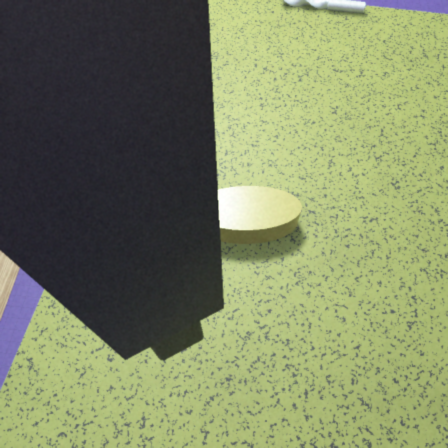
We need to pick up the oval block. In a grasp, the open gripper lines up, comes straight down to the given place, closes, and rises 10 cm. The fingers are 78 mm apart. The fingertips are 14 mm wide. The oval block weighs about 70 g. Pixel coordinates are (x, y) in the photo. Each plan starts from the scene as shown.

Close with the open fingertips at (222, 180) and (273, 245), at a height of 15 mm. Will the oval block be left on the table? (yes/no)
no

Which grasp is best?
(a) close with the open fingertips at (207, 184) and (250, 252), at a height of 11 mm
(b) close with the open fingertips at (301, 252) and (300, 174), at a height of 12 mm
(a)

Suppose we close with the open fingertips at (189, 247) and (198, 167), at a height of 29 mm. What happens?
The fingers miss it, and close on air.

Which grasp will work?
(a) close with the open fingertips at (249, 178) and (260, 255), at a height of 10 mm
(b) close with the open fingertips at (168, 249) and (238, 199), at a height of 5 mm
(a)

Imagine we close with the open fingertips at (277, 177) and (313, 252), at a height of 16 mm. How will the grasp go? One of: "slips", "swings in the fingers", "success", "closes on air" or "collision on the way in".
slips

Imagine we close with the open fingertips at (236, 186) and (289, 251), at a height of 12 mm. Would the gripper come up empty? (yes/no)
no

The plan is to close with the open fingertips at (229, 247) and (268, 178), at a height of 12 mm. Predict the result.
It's held firmly, and lifts cleanly.

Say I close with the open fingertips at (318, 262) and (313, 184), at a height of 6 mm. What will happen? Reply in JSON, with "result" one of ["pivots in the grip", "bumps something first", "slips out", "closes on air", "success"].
{"result": "closes on air"}

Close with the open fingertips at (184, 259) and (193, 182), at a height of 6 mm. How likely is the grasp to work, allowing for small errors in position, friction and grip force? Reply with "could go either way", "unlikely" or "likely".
unlikely

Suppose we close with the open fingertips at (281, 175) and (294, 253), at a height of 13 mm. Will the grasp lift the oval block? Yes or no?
Yes
